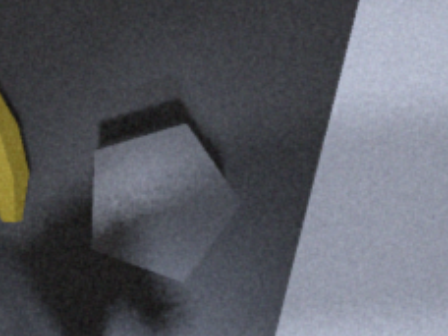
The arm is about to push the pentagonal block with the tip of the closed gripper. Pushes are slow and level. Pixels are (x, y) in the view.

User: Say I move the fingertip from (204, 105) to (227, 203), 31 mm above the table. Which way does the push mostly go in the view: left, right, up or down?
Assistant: down

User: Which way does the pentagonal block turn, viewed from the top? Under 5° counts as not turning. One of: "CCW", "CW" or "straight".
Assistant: CW
